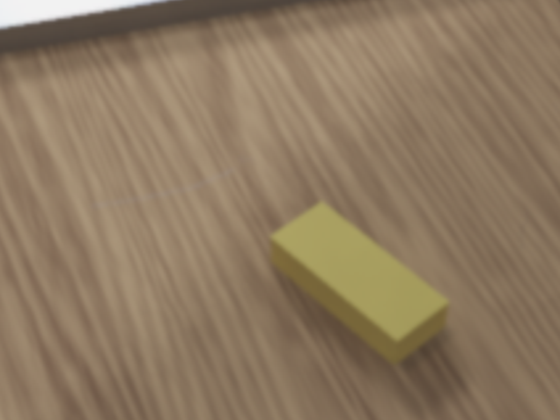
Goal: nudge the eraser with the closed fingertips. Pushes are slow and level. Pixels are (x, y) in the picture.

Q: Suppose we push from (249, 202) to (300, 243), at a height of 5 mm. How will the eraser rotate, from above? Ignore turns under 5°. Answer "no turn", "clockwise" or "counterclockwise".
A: no turn
